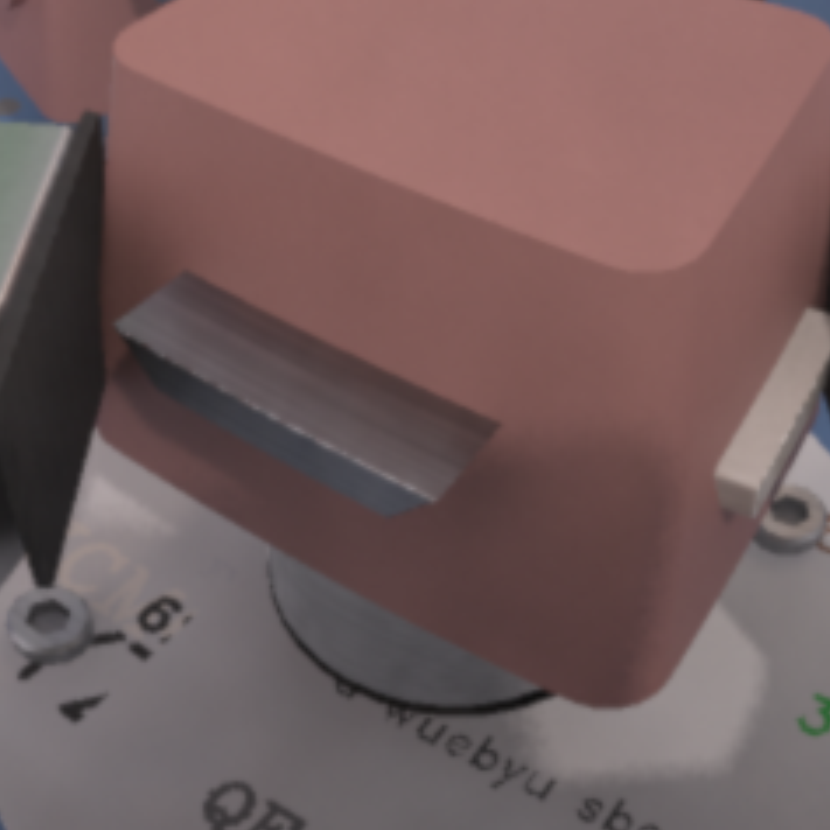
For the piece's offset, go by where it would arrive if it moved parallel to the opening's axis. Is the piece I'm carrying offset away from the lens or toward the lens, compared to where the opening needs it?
It's offset toward the lens.
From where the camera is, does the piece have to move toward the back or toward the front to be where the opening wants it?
back
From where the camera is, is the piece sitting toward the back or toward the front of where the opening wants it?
front
